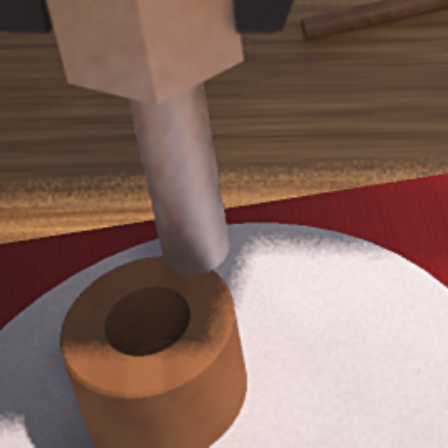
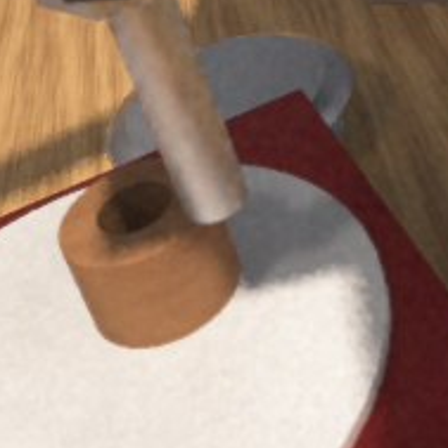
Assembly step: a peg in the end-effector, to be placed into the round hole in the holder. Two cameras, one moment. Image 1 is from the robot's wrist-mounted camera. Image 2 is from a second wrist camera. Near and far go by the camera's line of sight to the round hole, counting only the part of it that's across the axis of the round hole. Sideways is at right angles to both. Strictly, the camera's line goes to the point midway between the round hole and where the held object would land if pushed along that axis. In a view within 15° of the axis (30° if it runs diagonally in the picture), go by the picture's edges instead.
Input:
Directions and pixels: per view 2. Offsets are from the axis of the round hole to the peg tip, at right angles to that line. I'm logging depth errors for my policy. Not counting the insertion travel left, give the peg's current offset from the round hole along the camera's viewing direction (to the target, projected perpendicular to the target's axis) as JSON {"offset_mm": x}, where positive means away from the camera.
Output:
{"offset_mm": -6}
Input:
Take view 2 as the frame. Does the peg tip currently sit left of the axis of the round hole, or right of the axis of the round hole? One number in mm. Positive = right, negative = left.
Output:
11
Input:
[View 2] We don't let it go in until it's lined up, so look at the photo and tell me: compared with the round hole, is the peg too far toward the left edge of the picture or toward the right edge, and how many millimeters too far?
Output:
Toward the right edge, 11 mm
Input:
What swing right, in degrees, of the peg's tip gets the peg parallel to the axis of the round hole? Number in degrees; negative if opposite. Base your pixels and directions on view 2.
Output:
-1
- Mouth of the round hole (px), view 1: (147, 320)
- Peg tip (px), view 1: (196, 249)
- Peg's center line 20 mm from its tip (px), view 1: (176, 143)
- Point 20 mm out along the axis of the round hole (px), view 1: (119, 212)
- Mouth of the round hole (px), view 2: (134, 207)
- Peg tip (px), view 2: (216, 199)
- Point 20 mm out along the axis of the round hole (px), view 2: (86, 89)
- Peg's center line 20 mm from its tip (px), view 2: (170, 81)
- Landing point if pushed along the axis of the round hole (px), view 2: (217, 201)
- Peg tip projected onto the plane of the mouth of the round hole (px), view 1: (196, 250)
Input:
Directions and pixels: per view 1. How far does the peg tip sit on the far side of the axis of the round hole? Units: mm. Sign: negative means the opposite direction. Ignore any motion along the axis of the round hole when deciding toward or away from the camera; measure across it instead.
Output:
9
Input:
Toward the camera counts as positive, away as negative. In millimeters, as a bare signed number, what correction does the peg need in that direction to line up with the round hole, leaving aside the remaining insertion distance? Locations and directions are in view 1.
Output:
9
